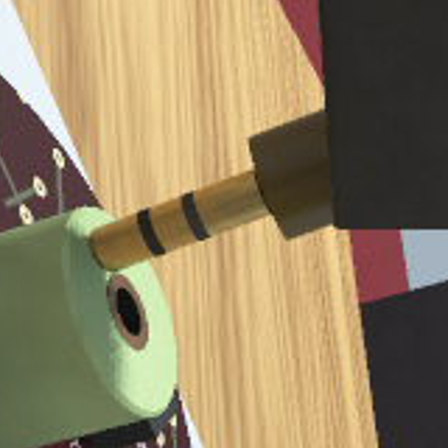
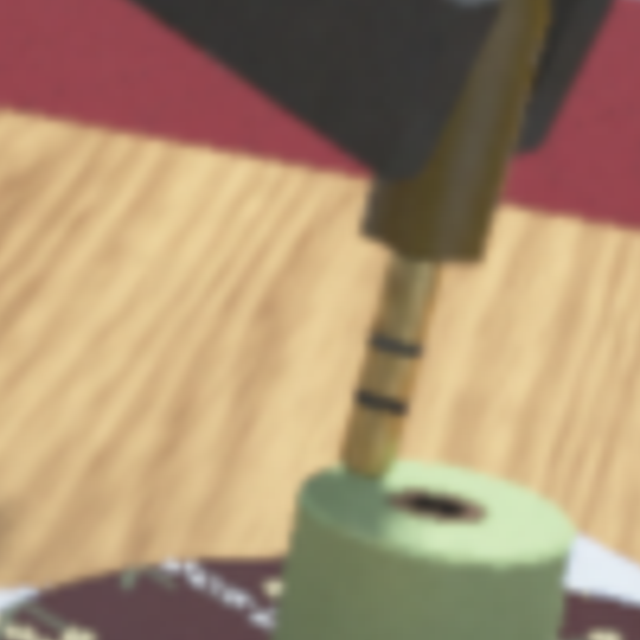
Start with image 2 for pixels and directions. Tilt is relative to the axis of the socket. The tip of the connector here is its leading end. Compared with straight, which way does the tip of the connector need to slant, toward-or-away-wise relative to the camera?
Away from the camera
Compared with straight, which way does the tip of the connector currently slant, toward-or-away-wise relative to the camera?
Toward the camera
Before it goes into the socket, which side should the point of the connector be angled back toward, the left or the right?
It should be angled back toward the right.
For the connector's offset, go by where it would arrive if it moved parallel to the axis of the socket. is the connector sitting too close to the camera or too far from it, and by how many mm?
too far from the camera, 2.7 mm
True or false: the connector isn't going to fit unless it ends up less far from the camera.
True
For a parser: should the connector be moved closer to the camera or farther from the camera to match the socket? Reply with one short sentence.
It should be moved closer to the camera.
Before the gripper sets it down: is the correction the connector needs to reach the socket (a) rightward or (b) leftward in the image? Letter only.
a
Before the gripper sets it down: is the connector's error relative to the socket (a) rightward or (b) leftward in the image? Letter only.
b
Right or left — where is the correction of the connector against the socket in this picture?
Right
